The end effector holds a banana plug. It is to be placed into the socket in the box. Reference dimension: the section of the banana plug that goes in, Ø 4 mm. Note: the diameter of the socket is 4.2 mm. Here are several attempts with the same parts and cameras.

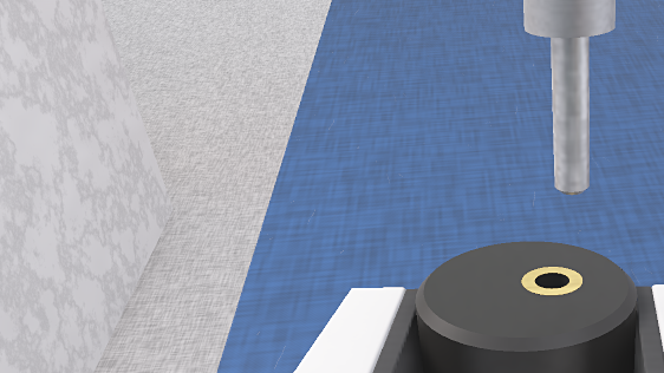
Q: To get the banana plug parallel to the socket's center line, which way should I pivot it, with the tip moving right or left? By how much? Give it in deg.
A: left, 1 degree

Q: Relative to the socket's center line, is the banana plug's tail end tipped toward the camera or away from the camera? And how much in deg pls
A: toward, 1 degree

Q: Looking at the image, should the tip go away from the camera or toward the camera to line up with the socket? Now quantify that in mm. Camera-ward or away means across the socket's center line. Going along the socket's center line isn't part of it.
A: toward, 1.9 mm
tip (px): (572, 190)
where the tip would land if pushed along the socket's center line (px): (572, 273)

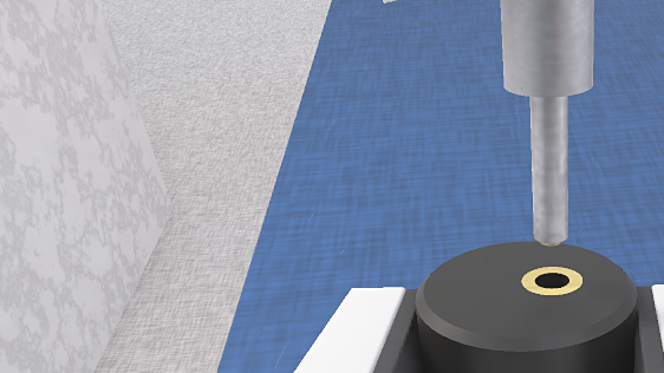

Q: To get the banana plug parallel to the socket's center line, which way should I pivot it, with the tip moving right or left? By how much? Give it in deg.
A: 0 degrees

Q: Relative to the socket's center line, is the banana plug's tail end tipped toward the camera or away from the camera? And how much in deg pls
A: 0 degrees

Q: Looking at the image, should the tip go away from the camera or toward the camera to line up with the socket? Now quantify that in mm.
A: 0.0 mm
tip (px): (551, 240)
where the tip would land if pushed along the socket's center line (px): (551, 280)
